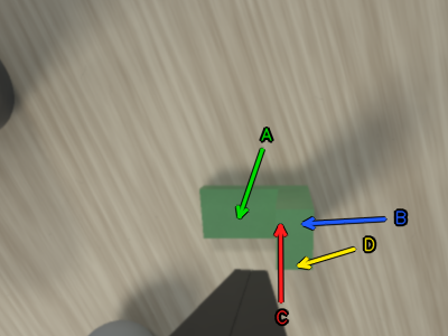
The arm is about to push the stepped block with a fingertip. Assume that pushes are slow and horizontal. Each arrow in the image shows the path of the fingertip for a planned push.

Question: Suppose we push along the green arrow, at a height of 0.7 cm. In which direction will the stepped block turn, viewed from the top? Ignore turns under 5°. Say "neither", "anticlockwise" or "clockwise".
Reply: anticlockwise
